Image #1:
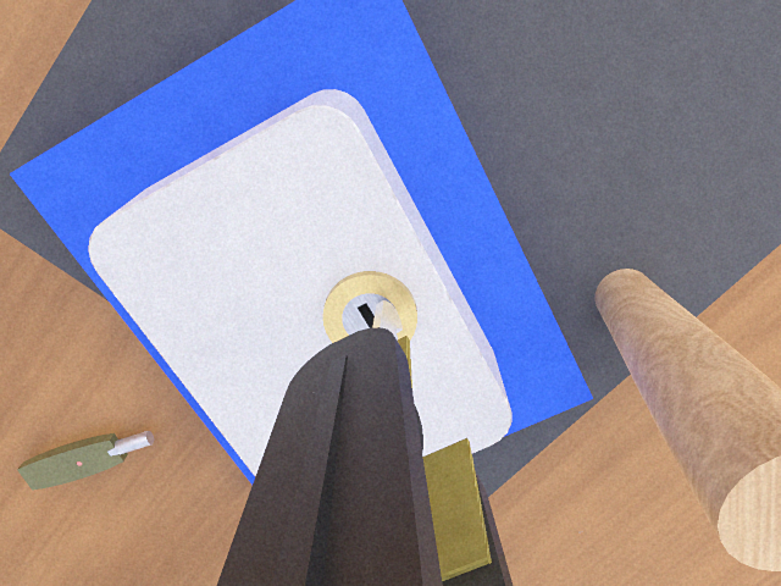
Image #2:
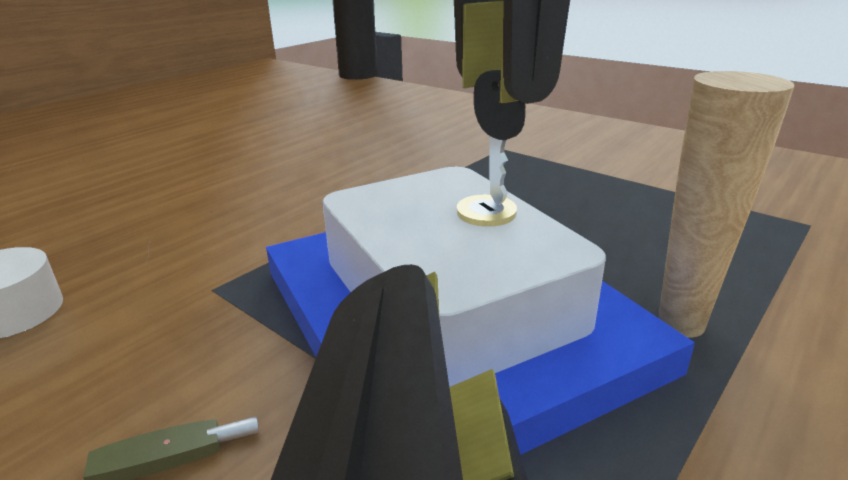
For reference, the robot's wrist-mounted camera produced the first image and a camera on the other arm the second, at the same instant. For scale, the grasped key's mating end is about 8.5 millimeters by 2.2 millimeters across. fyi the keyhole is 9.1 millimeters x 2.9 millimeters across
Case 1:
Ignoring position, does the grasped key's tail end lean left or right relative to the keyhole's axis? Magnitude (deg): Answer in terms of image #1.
left, 3°

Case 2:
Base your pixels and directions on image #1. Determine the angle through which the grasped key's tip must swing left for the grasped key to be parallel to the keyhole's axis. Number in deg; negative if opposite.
3

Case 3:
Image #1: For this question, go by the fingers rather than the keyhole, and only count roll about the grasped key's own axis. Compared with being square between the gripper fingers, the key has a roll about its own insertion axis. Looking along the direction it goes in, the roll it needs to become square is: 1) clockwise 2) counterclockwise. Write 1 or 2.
1

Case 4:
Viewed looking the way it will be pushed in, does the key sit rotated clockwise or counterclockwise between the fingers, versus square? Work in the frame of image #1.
counterclockwise

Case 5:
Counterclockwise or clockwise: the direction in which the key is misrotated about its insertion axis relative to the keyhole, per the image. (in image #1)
counterclockwise

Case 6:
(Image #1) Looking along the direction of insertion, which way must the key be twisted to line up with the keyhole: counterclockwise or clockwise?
clockwise

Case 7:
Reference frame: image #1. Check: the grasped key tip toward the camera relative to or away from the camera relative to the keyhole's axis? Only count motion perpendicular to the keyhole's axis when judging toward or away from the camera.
toward
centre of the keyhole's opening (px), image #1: x=370, y=319
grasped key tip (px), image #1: x=390, y=309
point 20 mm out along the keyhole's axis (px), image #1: x=367, y=357
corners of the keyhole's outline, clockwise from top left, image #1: x=356, y=307, x=366, y=302, x=383, y=330, x=373, y=335
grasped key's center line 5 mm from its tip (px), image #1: x=389, y=318
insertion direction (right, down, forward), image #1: [0.00, -0.41, 0.91]
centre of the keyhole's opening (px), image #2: x=486, y=206
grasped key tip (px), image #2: x=498, y=203
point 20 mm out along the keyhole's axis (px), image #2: x=488, y=161
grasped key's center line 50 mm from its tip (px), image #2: x=498, y=83
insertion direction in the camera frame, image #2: [0.02, 0.88, 0.48]
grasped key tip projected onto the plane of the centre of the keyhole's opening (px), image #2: x=498, y=203
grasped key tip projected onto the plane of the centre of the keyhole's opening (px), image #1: x=390, y=308

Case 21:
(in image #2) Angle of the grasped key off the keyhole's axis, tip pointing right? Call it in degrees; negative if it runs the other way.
3

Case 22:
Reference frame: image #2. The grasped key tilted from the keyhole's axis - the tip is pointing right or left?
right

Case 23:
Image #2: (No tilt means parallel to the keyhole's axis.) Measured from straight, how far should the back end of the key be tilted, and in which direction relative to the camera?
2°, away from the camera

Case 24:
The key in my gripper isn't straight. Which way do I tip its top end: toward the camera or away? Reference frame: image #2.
Away from the camera.
